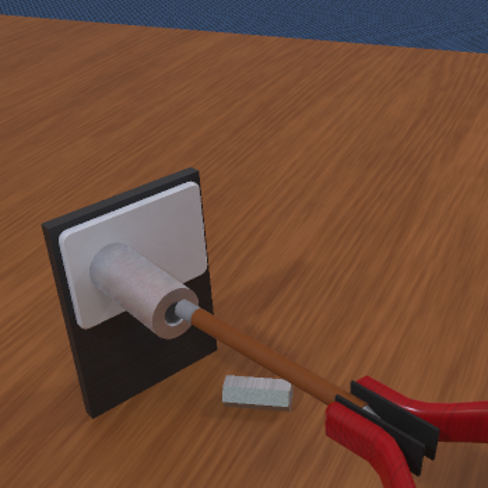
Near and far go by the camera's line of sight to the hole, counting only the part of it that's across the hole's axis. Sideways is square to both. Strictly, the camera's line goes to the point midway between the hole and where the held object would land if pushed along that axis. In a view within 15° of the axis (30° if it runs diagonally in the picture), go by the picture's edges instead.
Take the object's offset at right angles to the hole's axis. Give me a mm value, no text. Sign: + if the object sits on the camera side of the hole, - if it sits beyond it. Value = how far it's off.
4.9
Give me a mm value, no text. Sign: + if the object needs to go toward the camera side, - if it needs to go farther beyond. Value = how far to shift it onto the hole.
-4.9
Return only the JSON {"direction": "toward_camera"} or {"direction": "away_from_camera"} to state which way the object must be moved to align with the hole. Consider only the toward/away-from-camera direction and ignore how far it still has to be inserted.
{"direction": "away_from_camera"}
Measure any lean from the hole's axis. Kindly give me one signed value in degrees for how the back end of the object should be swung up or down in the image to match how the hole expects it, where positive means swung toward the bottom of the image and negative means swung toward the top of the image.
+5°
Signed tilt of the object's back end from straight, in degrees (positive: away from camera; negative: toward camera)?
+7°
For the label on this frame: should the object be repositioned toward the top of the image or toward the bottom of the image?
Bottom
